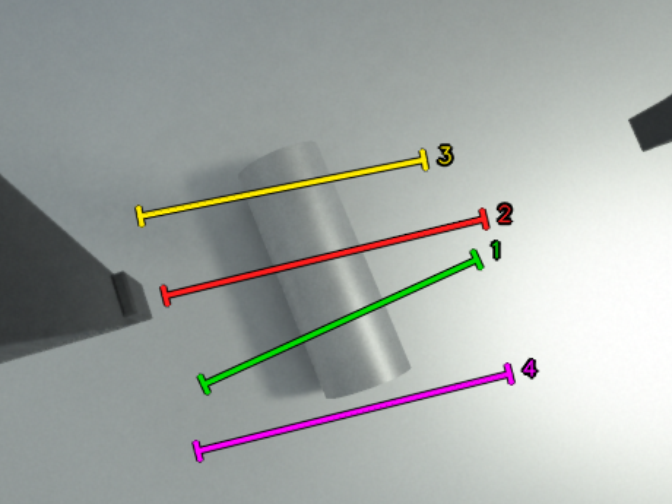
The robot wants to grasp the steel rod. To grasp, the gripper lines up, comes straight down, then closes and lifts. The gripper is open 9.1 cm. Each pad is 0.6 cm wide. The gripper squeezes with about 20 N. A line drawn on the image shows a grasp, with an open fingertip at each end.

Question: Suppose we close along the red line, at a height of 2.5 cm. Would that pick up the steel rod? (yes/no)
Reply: no
